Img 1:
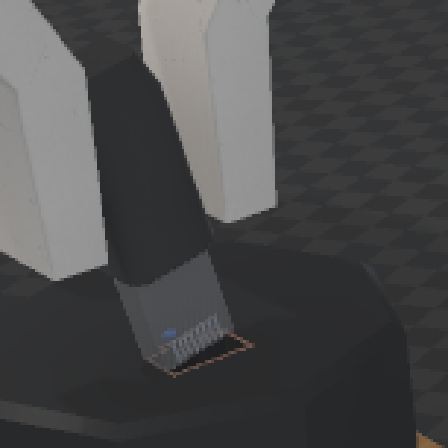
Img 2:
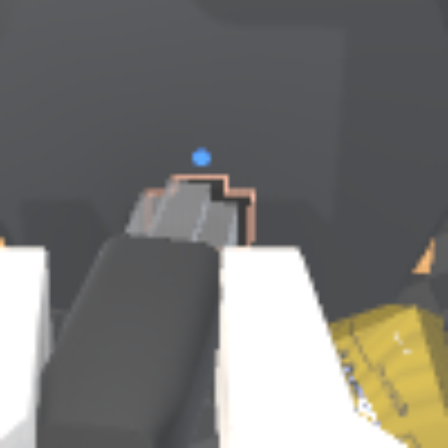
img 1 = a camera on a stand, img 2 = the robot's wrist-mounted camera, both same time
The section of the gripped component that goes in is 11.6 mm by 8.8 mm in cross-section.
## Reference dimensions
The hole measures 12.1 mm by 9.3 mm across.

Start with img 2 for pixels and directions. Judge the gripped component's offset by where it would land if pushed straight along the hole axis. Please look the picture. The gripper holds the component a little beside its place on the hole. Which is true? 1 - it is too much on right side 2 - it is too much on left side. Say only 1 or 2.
2
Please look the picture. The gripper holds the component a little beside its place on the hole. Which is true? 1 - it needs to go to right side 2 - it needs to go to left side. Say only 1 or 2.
1
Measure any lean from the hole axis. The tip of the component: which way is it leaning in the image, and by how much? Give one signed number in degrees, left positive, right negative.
-12.7°
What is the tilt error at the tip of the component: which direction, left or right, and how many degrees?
Right, 12.7°
